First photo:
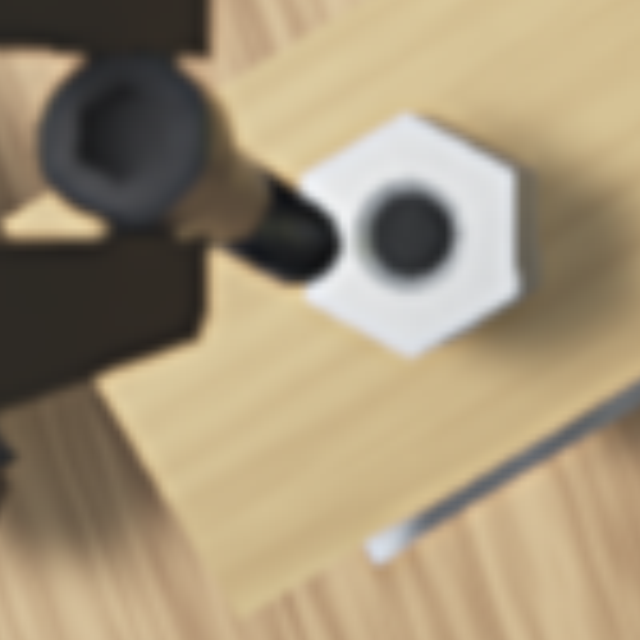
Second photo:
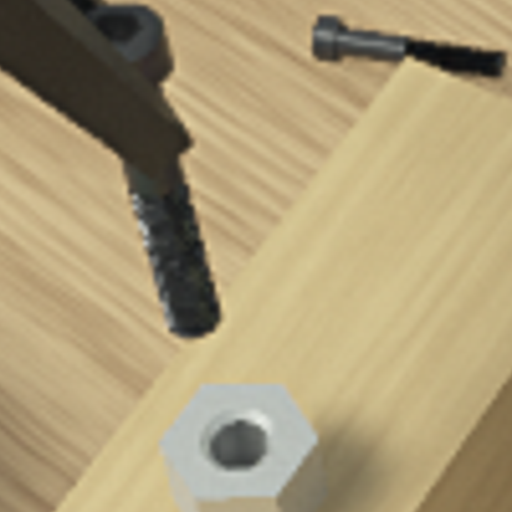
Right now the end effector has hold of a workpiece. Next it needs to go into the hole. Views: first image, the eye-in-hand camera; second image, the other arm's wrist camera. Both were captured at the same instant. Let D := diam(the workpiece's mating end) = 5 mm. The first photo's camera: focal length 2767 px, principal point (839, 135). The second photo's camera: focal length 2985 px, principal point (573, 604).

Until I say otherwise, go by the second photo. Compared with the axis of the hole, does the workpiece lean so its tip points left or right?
Right

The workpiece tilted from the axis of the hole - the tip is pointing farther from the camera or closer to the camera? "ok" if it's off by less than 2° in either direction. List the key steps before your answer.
If it were straight, the workpiece would be seen about 38° from end-on
It's seen about 48° from end-on
Its back end leans 48 - 38 = 10° farther from the camera, so its tip points closer to the camera
So: Closer

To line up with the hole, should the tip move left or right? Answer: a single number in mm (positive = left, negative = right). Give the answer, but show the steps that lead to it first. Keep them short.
Tip at (195, 321), hole at (238, 439)
Gap along the axis ≈ 19.2 mm
Pushed straight in, it lands at (222, 447)
Its miss has a component of 17.9 px left
Scale that way ≈ 10.97 px/mm
Offset = 17.9 / 10.97 = 1.6 mm
So: -1.6

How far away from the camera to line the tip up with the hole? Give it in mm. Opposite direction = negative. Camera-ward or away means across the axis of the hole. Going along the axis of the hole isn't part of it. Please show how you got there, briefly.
The second photo: tip at (195, 321), hole at (238, 439)
The first photo: tip at (301, 244), hole at (408, 235)
Let g be the gap along the axis, d the offset away from the second photo's camera, and s the offset to the right in the second photo
s ≈ -1.6 mm
In the second photo it looks 10.7 mm out along the axis: 0.58 g + 0.82 d = 10.7
In the first photo it looks -0.2 mm across the axis (down is positive): -0.92 d + 0.4 s = -0.2
Solving: g = 19.1 mm, d = -0.5 mm
So: 0.5
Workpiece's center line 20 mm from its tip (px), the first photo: (197, 181)
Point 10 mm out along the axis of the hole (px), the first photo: (371, 240)
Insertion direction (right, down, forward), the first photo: [0.06, 0.01, 1.00]
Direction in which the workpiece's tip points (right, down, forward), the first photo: [0.05, 0.19, 0.98]
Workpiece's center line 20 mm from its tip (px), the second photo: (146, 143)
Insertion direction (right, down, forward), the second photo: [0.02, 0.52, 0.85]
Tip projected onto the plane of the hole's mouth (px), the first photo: (381, 234)

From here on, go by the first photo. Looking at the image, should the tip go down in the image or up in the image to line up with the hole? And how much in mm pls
0.0 mm
